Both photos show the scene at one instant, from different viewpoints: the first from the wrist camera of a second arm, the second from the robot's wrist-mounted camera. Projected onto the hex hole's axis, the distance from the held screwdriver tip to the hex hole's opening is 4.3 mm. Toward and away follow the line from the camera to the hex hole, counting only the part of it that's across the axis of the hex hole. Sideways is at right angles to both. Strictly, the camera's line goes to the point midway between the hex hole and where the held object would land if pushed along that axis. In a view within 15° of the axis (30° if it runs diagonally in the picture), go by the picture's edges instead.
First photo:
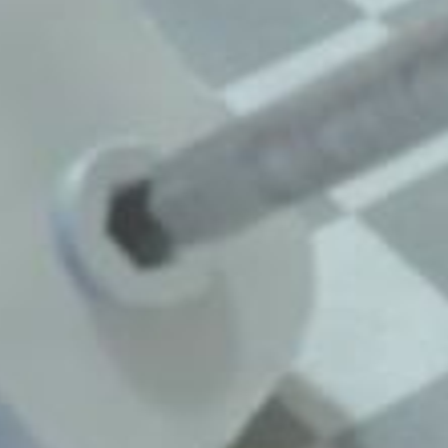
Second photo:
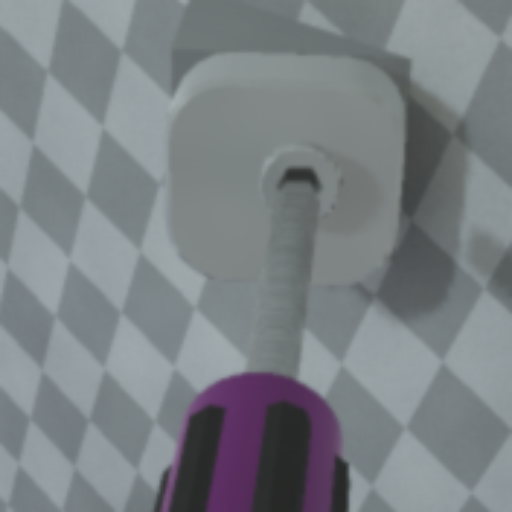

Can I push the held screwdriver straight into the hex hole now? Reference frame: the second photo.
Yes. It's lined up and straight, so push it straight in.
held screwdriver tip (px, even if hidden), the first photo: (183, 204)
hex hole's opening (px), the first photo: (146, 223)
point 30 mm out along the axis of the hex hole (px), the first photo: (441, 73)
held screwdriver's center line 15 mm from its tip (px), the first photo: (326, 132)
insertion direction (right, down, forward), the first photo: [-0.55, 0.29, 0.78]
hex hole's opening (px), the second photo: (299, 187)
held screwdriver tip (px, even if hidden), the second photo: (297, 199)
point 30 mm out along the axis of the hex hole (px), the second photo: (285, 277)
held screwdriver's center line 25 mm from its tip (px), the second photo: (286, 276)
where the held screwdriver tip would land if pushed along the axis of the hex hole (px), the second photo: (299, 187)
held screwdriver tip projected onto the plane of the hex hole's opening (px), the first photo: (145, 224)
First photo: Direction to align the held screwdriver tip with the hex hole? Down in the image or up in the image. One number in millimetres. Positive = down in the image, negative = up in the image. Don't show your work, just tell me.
0.0
